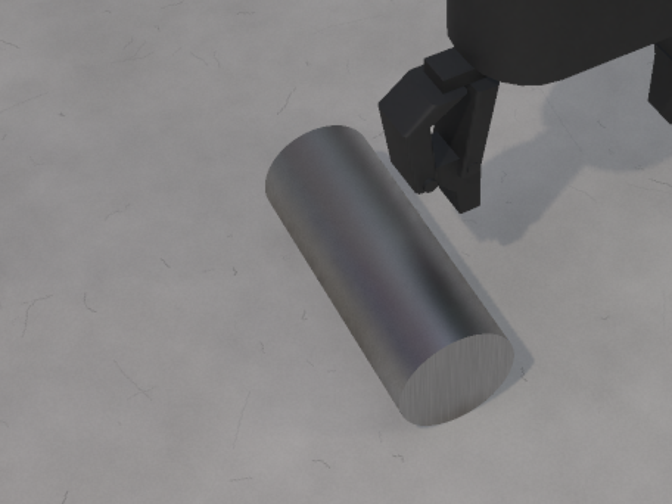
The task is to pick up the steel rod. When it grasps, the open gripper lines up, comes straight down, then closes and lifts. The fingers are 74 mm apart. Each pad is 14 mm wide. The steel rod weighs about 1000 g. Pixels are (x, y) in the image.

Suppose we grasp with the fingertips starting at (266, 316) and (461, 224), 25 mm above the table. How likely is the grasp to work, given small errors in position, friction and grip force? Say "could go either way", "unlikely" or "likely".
could go either way
